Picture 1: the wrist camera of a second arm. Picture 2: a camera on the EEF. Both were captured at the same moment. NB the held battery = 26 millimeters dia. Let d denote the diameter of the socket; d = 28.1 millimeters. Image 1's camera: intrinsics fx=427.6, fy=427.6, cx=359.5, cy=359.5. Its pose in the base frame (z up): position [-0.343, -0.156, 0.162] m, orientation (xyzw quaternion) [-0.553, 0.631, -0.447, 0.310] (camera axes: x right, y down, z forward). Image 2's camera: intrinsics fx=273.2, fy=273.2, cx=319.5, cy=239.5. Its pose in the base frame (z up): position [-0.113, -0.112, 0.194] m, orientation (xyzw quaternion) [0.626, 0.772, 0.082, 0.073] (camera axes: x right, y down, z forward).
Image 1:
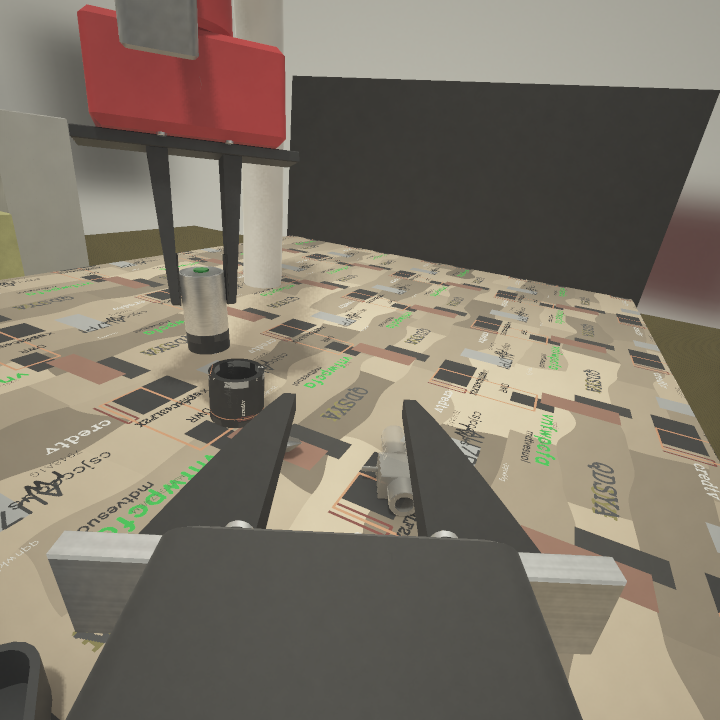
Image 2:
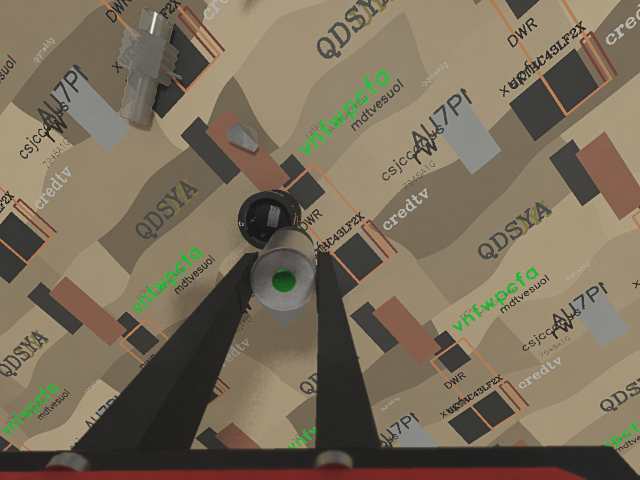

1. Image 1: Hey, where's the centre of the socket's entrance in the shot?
[236, 369]
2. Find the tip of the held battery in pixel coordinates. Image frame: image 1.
[209, 346]
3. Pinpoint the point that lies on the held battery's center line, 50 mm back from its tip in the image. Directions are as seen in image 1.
[201, 271]
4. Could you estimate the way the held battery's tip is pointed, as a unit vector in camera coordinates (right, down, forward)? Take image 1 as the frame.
[-0.05, 0.90, 0.43]
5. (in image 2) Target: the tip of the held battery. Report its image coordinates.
[291, 248]
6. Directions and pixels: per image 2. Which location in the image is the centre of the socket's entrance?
[267, 221]
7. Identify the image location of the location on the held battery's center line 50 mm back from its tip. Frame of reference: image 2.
[284, 280]
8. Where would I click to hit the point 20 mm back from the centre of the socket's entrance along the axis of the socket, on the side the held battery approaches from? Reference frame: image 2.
[259, 227]
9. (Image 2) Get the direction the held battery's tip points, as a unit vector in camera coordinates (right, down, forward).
[-0.05, -0.21, 0.98]
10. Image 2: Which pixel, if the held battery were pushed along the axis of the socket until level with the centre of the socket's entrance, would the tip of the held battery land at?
[293, 243]
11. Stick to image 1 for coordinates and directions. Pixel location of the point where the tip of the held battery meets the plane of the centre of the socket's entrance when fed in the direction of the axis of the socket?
[210, 362]
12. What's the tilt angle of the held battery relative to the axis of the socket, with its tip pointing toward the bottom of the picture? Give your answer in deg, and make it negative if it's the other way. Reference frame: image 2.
0
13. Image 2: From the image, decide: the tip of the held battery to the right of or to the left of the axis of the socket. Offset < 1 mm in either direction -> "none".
right
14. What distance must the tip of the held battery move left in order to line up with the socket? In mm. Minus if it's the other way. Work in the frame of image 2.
+15.1
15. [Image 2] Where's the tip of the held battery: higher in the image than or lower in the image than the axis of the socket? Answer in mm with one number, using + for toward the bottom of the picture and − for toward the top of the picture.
+13.5
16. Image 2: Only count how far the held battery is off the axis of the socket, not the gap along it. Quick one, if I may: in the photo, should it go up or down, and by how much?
Up, 13.5 mm
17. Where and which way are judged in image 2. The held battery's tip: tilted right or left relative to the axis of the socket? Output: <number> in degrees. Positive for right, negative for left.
-3
